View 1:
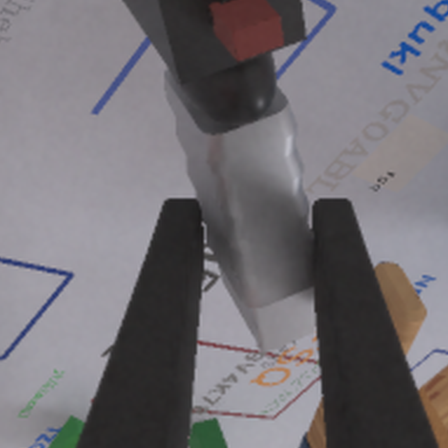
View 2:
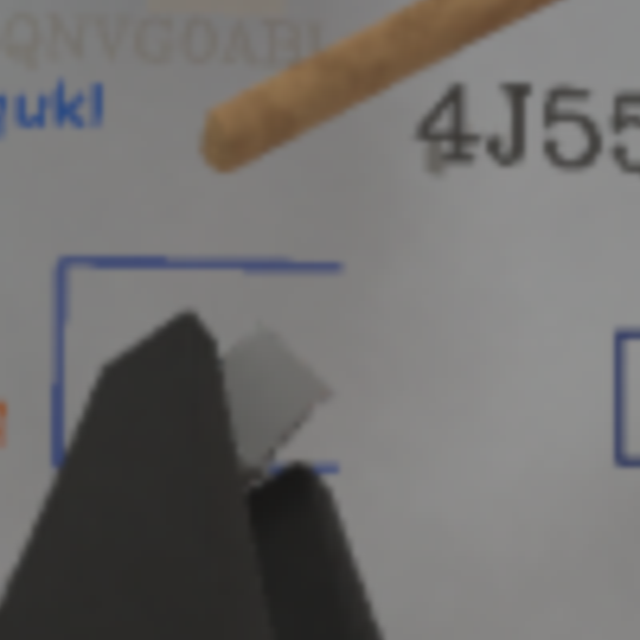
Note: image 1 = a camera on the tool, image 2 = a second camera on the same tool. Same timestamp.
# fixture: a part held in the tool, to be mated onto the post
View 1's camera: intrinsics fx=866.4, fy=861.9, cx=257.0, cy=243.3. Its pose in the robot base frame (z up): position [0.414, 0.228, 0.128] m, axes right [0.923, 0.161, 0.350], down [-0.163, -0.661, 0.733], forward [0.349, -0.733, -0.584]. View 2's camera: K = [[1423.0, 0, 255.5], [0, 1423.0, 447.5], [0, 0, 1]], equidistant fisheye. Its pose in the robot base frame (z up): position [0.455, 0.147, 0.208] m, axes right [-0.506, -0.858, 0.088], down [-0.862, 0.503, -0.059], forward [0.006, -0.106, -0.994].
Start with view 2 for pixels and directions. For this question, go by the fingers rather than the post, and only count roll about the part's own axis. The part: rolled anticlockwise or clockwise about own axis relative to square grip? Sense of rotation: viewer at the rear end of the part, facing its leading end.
Anticlockwise
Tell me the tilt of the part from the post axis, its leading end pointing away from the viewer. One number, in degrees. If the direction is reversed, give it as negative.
-8
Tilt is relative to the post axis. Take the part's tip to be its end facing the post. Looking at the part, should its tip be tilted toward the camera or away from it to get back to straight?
away
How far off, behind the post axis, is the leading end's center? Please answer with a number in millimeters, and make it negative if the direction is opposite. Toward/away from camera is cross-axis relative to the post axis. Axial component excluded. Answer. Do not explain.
-3
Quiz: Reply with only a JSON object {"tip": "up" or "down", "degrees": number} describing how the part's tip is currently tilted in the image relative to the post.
{"tip": "up", "degrees": 17}
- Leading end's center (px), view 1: (271, 303)
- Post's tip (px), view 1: (402, 286)
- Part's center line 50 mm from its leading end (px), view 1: (209, 24)
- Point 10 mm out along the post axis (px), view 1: (419, 247)
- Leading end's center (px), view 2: (300, 357)
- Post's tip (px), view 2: (208, 149)
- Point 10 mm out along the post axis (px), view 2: (129, 192)
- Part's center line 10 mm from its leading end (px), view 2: (236, 423)
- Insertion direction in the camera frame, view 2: [0.86, -0.50, 0.11]
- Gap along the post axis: 3 mm
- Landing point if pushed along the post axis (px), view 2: (324, 343)
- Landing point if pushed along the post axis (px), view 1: (268, 314)
